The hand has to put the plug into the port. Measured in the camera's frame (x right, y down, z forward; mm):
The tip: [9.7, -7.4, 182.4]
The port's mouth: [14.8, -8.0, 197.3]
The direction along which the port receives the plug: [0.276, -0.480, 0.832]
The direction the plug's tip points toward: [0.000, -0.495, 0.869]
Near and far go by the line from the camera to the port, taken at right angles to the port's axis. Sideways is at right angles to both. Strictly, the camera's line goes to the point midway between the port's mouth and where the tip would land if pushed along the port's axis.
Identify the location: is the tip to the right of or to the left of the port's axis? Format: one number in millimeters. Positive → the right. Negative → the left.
-4
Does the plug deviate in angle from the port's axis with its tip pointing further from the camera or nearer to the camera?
further
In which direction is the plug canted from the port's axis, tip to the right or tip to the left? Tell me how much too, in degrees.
left, 14.8 degrees
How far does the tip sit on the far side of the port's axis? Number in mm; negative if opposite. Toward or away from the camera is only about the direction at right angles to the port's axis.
-6
